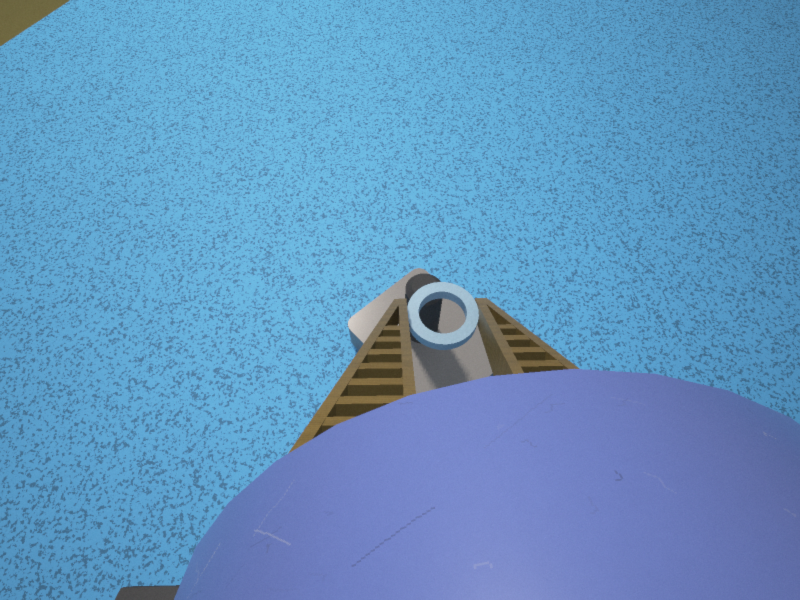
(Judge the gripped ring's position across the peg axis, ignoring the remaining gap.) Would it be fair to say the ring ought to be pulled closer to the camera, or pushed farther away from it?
pushed
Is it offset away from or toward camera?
Toward
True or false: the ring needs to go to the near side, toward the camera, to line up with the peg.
False
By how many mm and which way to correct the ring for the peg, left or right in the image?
6.4 mm left
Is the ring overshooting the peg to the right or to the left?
right
